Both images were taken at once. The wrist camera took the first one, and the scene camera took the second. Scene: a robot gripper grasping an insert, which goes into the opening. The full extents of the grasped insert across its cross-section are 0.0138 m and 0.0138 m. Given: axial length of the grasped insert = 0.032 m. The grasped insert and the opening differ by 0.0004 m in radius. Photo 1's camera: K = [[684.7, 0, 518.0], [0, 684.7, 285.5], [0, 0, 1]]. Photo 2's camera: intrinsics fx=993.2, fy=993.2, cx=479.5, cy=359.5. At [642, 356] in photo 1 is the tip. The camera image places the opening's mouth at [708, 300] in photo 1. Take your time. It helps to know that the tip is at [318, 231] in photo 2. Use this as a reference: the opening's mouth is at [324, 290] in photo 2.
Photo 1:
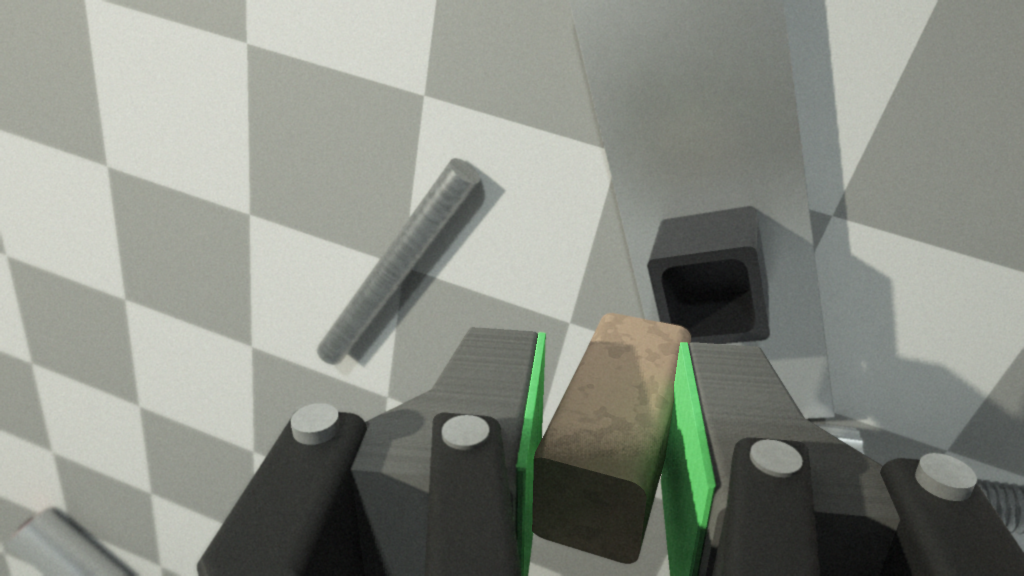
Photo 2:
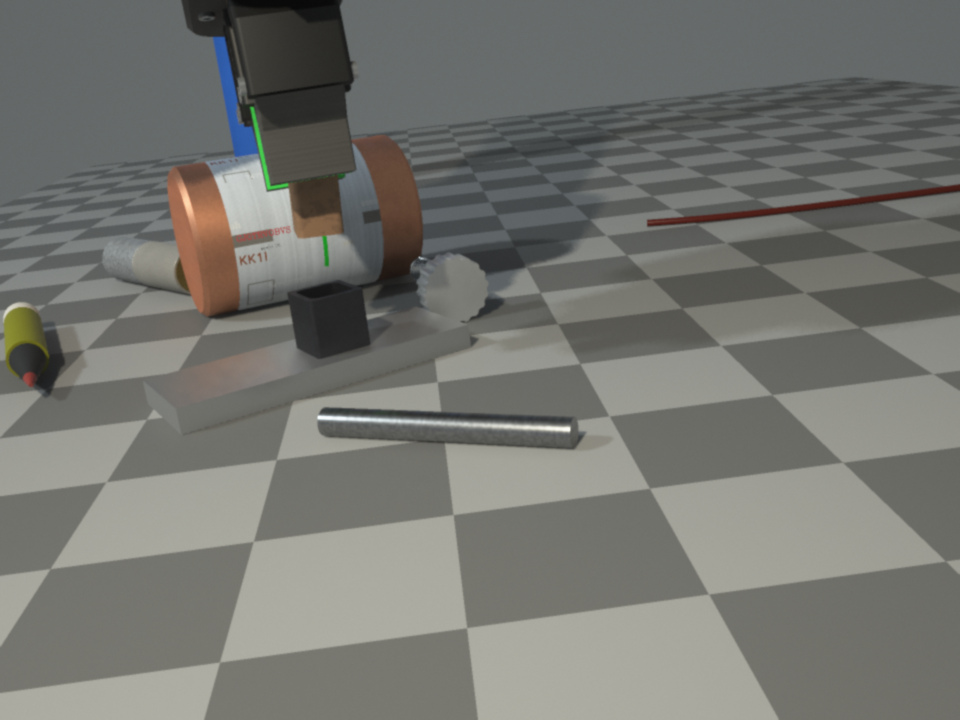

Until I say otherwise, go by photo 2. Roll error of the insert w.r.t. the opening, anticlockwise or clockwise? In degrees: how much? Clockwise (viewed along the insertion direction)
Clockwise, 17.3 degrees
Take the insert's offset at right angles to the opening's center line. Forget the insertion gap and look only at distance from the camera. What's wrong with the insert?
Too close to the camera.
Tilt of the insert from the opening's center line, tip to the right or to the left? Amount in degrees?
Left, 2.3 degrees
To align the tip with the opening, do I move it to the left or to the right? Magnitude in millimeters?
Left, 1.2 mm
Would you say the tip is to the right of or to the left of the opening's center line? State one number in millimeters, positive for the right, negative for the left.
1.2
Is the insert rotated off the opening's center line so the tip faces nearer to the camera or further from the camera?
Further
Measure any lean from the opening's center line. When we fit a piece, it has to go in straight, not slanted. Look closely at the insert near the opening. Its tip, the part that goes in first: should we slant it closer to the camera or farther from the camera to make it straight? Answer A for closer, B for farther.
A
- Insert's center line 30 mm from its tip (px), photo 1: [589, 498]
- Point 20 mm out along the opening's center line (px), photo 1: [700, 363]
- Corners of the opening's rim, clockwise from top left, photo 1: [658, 268], [745, 257], [757, 331], [674, 339]
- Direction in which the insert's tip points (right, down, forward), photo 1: [0.36, -0.48, 0.80]
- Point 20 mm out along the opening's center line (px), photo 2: [314, 227]
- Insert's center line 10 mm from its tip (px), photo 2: [314, 197]
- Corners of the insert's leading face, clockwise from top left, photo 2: [293, 228], [338, 223], [345, 233], [298, 239]
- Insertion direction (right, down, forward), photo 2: [0.11, 0.94, 0.32]
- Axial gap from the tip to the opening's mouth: 20.3 mm
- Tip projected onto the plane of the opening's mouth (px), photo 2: [329, 296]
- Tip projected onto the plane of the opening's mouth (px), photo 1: [658, 294]
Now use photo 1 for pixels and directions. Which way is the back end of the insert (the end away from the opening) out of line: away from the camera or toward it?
Away from the camera
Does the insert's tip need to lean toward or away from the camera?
It needs to lean away from the camera.
